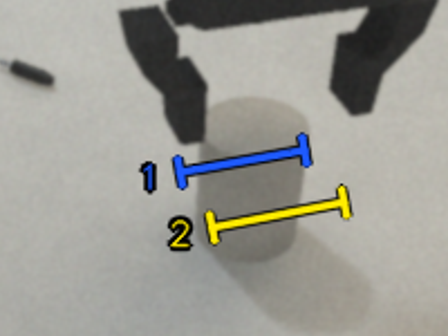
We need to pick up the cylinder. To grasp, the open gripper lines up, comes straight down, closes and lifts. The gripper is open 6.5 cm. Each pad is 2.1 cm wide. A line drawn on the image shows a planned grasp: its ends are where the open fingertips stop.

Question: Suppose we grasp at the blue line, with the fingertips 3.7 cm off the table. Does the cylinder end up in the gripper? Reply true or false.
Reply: true
